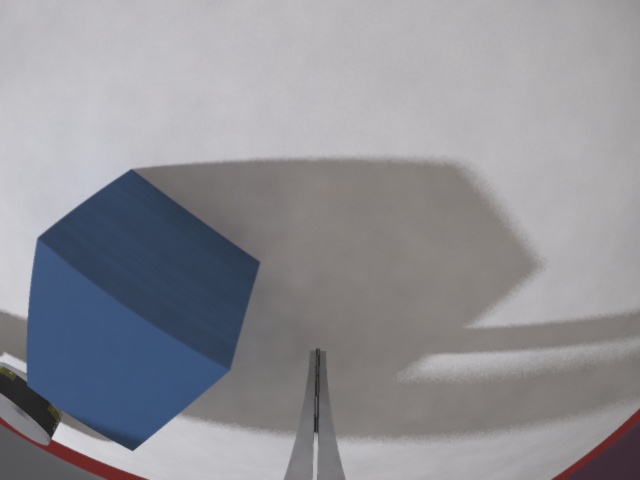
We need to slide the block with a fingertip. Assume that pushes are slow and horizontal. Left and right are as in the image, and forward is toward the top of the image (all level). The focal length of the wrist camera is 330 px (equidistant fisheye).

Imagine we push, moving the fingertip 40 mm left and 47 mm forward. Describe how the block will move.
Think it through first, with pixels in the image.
The push goes from (317, 360) to (203, 269).
In the image, it goes mostly left.
The center of mass is at (121, 335). Projected to the push's height, it's at (134, 313).
The push's line passes above the center of mass.
Pushing left, above the center of mass, turns it counterclockwise.
Answer: It slides, and turns counterclockwise by about 20° (seen from above).
